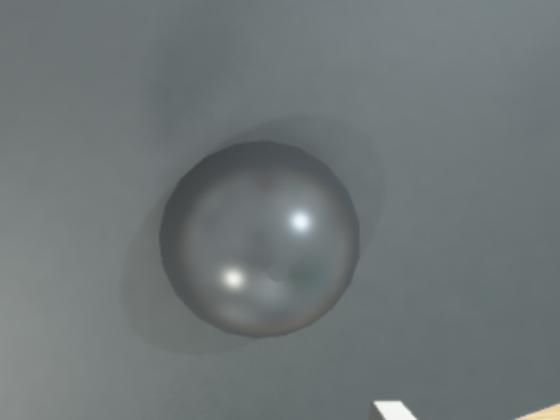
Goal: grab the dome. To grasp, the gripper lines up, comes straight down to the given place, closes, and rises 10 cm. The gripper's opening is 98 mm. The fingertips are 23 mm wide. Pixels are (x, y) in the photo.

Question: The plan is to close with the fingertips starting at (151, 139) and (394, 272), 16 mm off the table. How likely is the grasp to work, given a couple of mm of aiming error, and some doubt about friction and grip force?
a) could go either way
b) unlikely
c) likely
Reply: a
